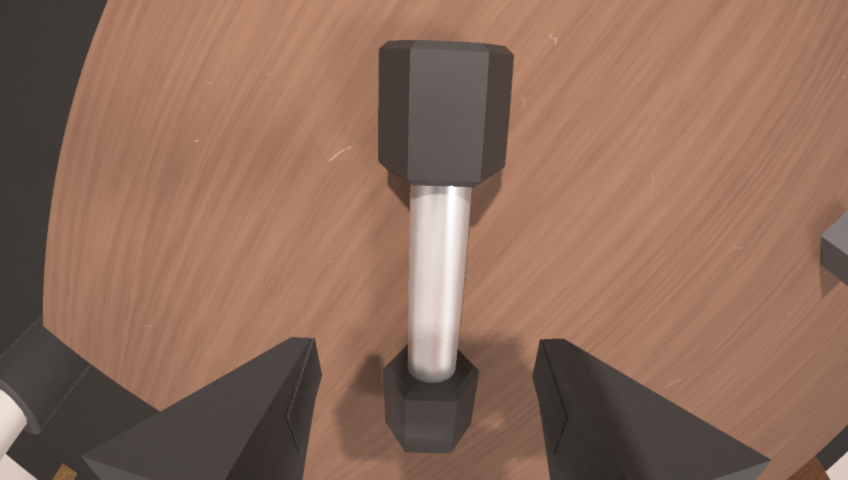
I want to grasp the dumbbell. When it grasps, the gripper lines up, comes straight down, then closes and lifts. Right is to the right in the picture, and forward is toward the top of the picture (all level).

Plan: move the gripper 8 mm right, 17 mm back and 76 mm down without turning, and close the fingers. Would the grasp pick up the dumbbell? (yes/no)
yes

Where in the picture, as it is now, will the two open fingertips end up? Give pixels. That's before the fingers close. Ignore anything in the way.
[379, 273] and [512, 273]
